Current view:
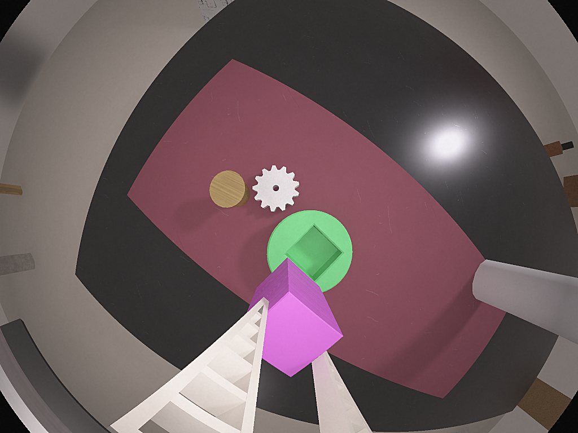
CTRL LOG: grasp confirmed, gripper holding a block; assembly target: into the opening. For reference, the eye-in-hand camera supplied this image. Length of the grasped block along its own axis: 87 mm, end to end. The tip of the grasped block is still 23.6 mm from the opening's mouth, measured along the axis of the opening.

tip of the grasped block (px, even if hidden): (288, 287)
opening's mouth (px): (314, 254)
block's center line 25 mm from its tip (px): (288, 297)
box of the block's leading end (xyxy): [257, 257, 318, 314]
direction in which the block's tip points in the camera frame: [-0.01, 0.00, 1.00]
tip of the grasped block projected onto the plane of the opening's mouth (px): (288, 280)
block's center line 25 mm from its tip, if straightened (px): (287, 297)
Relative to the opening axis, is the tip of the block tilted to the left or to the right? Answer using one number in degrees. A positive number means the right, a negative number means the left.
-1
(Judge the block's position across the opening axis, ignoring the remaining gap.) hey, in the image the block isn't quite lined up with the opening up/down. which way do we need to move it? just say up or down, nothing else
up
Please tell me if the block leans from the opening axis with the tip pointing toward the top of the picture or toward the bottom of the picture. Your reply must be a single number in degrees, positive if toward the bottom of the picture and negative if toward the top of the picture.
-1
